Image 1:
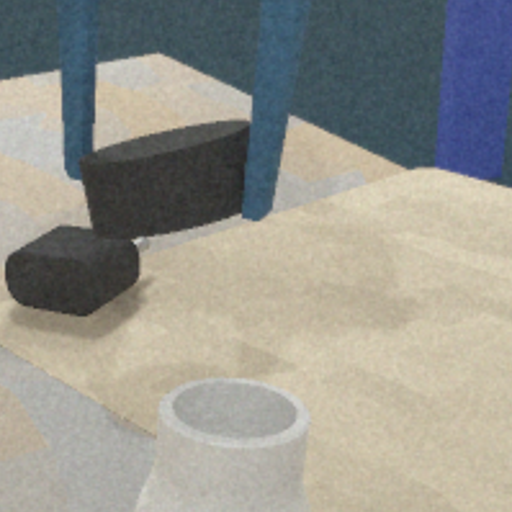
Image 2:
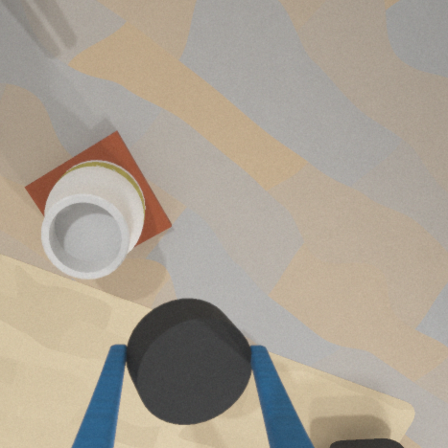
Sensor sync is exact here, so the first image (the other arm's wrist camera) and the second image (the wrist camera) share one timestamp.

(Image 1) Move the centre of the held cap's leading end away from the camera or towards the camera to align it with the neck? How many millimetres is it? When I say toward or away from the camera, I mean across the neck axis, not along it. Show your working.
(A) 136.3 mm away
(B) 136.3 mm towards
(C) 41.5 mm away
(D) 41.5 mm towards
Image 1: leading end at [176, 216], neck at [234, 409]
Image 2: leading end at [180, 350], neck at [85, 238]
Let g be the gap along the axis, d the offset away from image 1's camera, and s the offset to the right in image 1
s ≈ -15.4 mm
In image 1 it looks 39.8 mm out along the axis: 0.9 g + 0.44 d + 0.01 s = 39.8
In image 2 it looks 42.2 mm across the axis (right is positive): 0.79 d - 0.61 s = 42.2
Solving: g = 24.1 mm, d = 41.5 mm
So: D
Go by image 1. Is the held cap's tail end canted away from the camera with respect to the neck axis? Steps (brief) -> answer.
If it were straight, the held cap would be seen about 71° from end-on
It's seen about 80° from end-on
Its tail end leans 80 - 71 = 9° away from the camera, so its leading end points towards the camera
So: yes
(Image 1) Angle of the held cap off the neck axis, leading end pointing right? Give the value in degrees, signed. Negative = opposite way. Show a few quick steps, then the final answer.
Leading end at [176, 216]
10 mm back along its center line: [168, 168]
If it were straight, that would be at [180, 169]
The difference has a component of 12.1 px left
At about 4.74 px/mm, that's 12.1 / 4.74 = 2.6 mm
Its tail end leans asin(2.6 / 10) = 15° that way, so its leading end points right
So: 15
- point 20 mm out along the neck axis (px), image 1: [245, 314]
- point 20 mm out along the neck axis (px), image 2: [76, 257]
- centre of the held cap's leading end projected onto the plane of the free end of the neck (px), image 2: [180, 319]
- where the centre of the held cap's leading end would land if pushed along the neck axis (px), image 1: [169, 321]
